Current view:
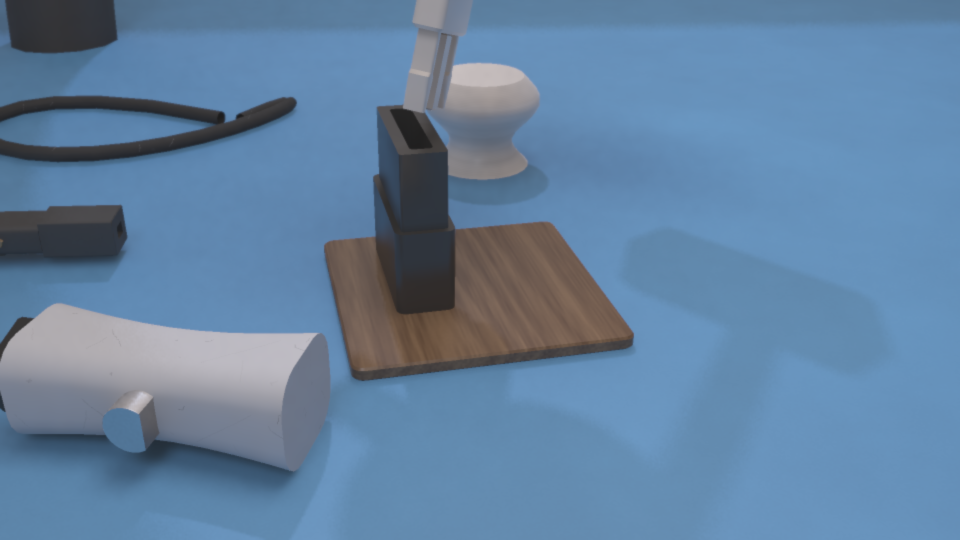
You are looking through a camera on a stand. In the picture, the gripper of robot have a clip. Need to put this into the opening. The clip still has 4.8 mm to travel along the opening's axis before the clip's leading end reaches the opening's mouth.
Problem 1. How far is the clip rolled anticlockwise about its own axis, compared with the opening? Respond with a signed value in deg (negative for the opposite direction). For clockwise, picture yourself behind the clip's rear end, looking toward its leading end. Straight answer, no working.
-24
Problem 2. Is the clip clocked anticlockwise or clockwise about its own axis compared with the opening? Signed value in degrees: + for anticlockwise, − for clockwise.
-24
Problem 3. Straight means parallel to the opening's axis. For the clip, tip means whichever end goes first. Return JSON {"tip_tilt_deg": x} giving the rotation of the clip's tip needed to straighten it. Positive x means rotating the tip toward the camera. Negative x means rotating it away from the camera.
{"tip_tilt_deg": -13}
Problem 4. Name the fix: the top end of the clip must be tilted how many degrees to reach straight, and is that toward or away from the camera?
13 degrees toward the camera
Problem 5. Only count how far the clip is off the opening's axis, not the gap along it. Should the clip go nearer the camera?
Yes
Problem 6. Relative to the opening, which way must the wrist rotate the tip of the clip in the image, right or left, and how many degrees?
Right, 12 degrees
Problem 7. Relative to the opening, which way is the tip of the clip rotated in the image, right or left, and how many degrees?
Left, 12 degrees
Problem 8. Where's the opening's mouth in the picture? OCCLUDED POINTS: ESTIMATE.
(410, 127)
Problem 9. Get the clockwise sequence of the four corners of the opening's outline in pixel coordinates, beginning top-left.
(389, 109), (410, 107), (433, 148), (409, 149)
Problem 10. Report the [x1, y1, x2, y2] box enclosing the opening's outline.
[389, 107, 433, 149]
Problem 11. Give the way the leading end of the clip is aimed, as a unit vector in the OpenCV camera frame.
[-0.21, 0.95, 0.23]
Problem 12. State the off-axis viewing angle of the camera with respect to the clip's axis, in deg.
85 deg
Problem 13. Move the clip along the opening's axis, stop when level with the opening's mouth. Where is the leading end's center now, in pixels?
(425, 123)
